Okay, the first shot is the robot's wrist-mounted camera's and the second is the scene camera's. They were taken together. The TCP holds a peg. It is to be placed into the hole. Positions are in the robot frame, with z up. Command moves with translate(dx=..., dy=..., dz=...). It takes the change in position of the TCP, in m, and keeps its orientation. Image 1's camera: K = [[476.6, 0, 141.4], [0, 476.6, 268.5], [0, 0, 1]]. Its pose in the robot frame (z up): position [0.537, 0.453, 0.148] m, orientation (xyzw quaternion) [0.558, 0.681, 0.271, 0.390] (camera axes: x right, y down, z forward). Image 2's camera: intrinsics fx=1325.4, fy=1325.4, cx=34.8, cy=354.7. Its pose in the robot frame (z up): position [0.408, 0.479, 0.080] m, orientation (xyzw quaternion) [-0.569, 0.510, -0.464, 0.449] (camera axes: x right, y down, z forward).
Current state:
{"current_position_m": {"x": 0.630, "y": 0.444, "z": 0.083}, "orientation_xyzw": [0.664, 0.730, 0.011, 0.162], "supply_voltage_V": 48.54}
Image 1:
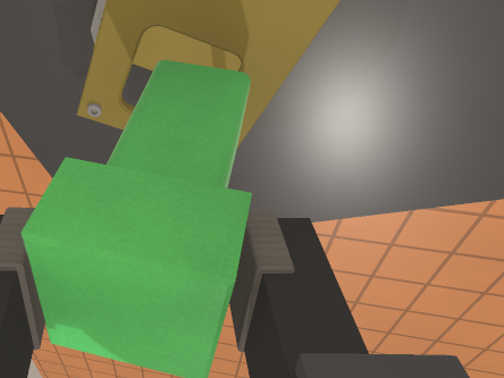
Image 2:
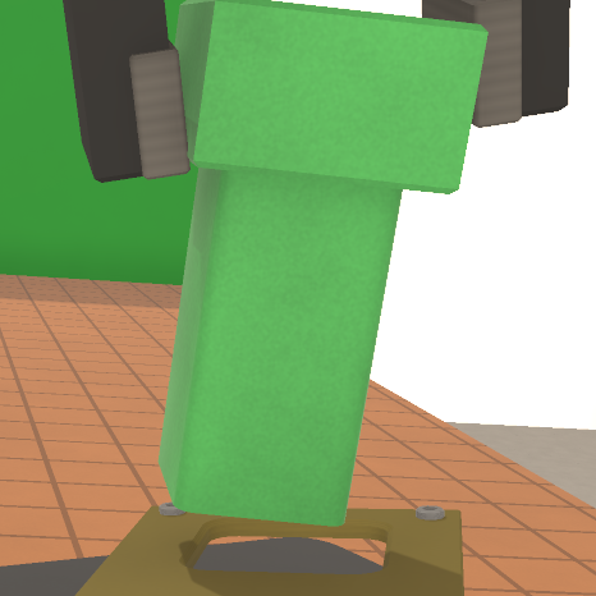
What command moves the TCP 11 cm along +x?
translate(dx=0.110, dy=0.000, dz=0.000)

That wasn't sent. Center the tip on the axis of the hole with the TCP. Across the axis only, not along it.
translate(dx=0.000, dy=-0.007, dz=0.001)

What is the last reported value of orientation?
[0.664, 0.730, 0.011, 0.162]
